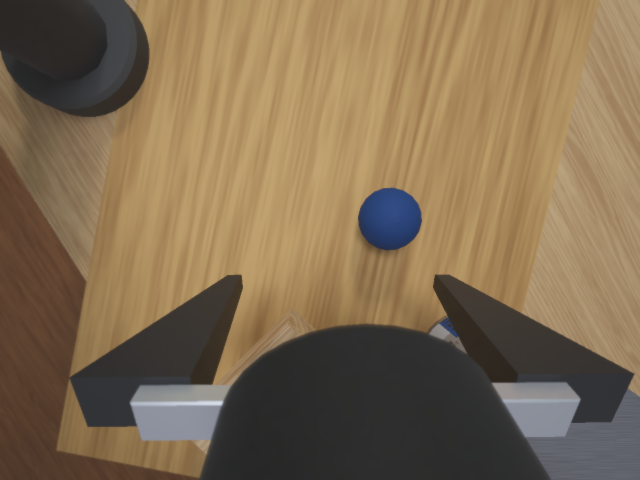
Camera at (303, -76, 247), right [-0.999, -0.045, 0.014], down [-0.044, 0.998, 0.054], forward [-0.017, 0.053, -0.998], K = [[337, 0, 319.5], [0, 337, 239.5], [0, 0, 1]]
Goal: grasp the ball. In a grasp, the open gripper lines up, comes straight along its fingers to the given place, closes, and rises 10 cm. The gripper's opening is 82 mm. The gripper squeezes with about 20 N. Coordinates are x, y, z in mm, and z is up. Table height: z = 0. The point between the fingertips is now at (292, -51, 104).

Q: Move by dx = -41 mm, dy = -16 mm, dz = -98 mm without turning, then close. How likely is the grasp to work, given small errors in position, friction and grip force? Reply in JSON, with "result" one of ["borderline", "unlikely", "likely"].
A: {"result": "borderline"}

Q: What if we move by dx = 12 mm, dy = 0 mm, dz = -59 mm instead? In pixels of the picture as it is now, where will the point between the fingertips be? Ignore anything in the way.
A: (311, 262)

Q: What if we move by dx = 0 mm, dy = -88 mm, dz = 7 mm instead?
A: (350, 61)

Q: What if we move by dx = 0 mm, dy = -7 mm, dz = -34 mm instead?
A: (334, 257)

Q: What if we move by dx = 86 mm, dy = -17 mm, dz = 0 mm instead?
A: (135, 232)

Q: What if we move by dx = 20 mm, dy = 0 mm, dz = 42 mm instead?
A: (282, 302)

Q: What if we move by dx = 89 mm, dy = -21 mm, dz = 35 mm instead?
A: (70, 222)

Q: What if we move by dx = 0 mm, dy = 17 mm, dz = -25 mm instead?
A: (333, 305)
